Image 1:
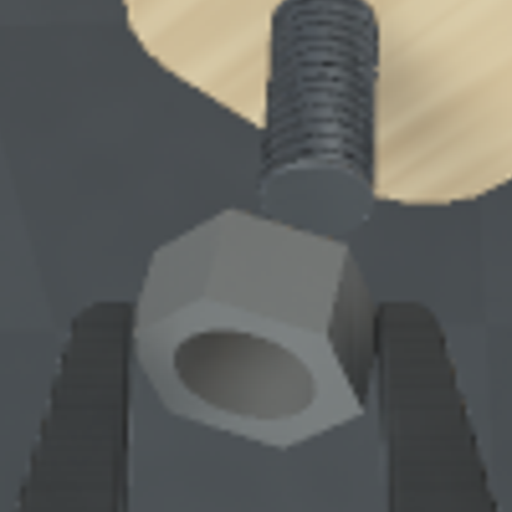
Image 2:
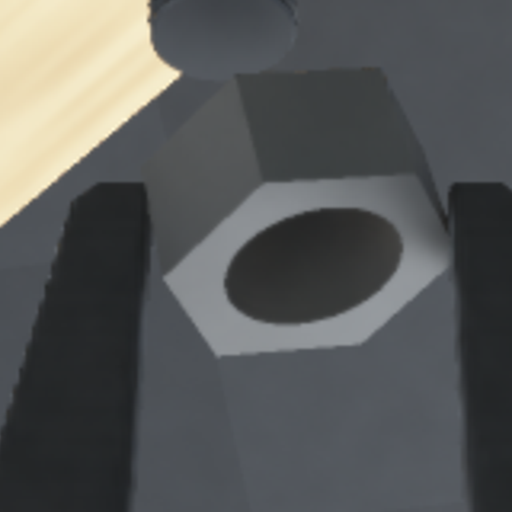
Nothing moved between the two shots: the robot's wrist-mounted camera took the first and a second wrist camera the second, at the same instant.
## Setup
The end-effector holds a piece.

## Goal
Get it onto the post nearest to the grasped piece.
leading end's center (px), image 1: (269, 282)
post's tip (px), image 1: (316, 201)
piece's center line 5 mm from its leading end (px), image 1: (251, 350)
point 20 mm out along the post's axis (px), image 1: (303, 479)
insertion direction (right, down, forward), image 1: [0.06, -0.62, 0.78]
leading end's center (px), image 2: (283, 154)
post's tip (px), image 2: (223, 35)
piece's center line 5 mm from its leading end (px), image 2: (305, 236)
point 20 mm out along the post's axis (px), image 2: (240, 379)
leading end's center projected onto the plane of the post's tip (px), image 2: (275, 42)
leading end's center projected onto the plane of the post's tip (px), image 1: (275, 192)
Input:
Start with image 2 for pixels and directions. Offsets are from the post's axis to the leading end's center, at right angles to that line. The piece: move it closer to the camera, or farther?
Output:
Closer
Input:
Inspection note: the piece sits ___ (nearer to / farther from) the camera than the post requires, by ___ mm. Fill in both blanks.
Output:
Farther from, 1 mm
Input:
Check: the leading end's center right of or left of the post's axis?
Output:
right
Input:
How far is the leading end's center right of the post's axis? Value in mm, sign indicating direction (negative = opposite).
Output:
3
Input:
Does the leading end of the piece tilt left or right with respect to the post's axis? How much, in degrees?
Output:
9° left
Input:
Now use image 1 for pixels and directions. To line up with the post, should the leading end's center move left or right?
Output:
right
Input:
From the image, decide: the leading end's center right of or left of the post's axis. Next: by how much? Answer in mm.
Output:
3 mm left
